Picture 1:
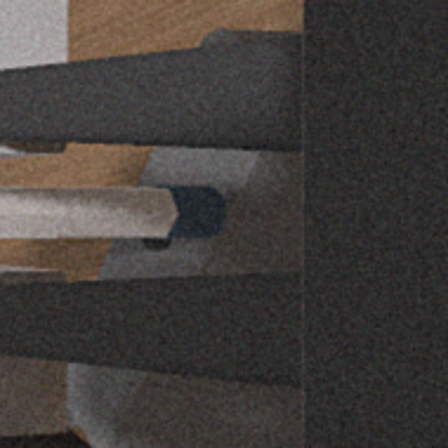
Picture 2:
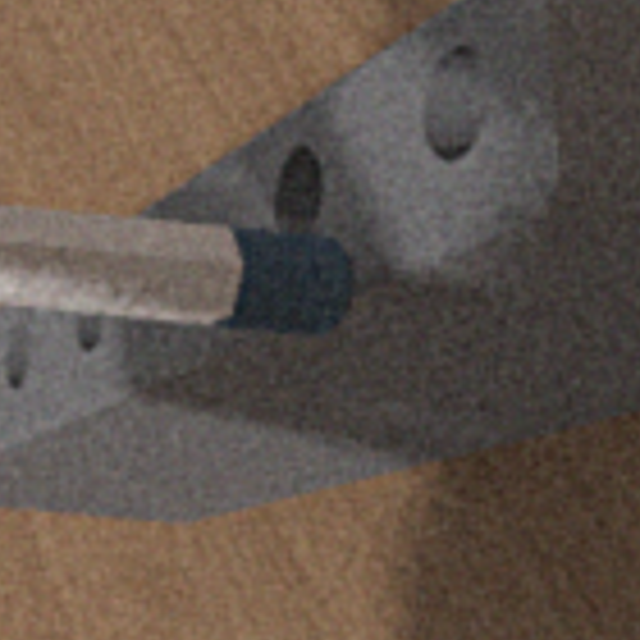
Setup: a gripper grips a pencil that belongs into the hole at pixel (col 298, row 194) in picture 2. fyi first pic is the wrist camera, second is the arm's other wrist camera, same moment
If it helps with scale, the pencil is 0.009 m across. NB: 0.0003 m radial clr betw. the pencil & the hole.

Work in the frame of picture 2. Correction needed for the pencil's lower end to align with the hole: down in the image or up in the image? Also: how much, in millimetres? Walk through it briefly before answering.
Leading end at (333, 287), hole at (298, 194)
Gap along the axis ≈ 3.1 mm
Pushed straight in, it lands at (367, 290)
Its miss has a component of 88.9 px down in the image
Scale that way ≈ 10.8 px/mm
Offset = 88.9 / 10.8 = 8.2 mm
So: Up, 8.2 mm

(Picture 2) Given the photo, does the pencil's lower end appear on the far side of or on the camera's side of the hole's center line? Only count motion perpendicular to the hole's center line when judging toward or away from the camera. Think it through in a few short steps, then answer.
Picture 2: leading end at (333, 287), hole at (298, 194)
Picture 1: leading end at (210, 211), hole at (155, 226)
Let g be the gap along the axis, d the offset away from picture 2's camera, and s the offset downward in picture 2
s ≈ 8.2 mm
In picture 2 it looks -3.8 mm out along the axis: 0.9 g + 0.44 d - 0.01 s = -3.8
In picture 1 it looks -2.3 mm across the axis (down is positive): 0.6 d + 0.8 s = -2.3
Solving: g = 3.1 mm, d = -14.8 mm
So: Camera's side

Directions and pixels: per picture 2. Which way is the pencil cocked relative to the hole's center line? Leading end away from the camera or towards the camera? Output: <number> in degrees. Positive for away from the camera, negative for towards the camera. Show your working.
If it were straight, the pencil would be seen about 63° from end-on
It's seen about 62° from end-on
Its rear end leans 63 - 62 = 1° towards the camera, so its leading end points away from the camera
So: 1
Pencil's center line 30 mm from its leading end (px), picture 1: (56, 211)
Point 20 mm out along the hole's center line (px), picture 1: (62, 229)
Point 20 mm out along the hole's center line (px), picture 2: (95, 174)
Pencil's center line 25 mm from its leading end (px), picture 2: (58, 260)
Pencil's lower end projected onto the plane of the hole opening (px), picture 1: (226, 211)

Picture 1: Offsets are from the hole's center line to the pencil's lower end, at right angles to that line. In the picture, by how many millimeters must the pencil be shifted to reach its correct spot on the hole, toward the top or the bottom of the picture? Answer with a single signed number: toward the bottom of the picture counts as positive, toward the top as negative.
+2.4 mm

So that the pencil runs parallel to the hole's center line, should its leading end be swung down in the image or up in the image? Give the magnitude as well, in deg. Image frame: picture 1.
Up, 1°

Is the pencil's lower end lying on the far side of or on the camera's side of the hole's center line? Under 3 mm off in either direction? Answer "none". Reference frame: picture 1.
Camera's side
